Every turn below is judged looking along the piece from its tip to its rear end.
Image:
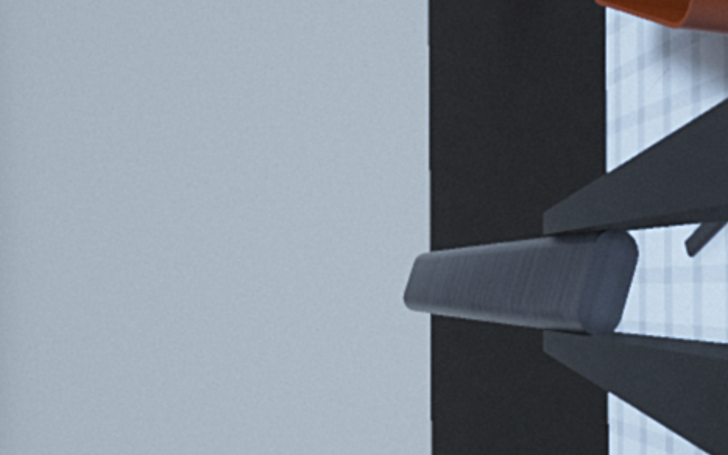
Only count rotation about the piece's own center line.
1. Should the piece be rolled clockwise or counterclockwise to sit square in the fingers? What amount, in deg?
18 degrees clockwise
